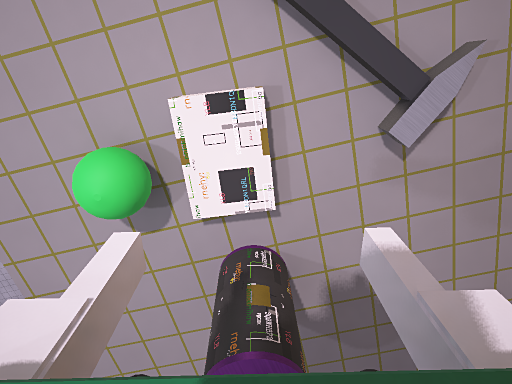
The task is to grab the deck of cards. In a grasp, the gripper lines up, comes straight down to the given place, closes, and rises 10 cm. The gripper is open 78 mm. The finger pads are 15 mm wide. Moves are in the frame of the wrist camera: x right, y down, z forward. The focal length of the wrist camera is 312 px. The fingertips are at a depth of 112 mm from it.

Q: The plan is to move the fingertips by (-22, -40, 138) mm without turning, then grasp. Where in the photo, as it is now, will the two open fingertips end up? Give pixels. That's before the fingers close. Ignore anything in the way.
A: (178, 167) and (275, 166)

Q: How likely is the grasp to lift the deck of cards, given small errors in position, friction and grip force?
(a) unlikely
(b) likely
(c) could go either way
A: b

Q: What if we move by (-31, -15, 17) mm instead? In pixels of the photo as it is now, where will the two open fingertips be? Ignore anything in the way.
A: (83, 204) and (272, 201)

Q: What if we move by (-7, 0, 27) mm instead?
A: (150, 238) and (326, 235)

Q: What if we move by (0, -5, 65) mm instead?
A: (185, 219) and (322, 217)

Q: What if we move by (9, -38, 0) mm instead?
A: (169, 142) and (387, 139)

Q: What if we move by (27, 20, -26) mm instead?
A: (206, 341) and (491, 335)

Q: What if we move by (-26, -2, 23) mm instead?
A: (103, 235) and (284, 232)

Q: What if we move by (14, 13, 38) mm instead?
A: (201, 262) and (364, 259)

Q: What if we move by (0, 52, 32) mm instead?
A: (168, 351) and (338, 347)
